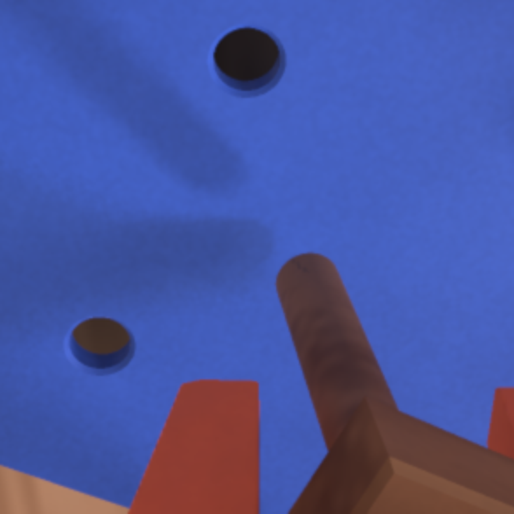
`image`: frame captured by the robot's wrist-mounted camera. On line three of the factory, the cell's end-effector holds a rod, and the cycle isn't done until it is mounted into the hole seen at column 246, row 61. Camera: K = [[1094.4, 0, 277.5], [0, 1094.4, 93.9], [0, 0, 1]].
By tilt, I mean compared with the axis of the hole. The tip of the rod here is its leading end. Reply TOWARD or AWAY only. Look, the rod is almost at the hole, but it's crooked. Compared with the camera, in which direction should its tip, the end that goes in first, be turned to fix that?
TOWARD
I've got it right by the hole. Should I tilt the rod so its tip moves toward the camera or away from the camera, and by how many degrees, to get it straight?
Tip toward the camera, 2°
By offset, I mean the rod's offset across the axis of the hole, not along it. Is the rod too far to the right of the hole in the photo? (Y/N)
Y
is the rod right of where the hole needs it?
yes
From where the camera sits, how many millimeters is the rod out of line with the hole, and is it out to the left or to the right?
2 mm, to the right
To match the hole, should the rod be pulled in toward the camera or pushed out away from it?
Pulled in
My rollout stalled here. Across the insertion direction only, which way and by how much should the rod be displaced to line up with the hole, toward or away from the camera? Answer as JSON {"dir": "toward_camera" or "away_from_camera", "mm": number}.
{"dir": "toward_camera", "mm": 18}
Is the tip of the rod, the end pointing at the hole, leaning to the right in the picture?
No
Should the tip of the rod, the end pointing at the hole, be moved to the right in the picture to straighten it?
Yes
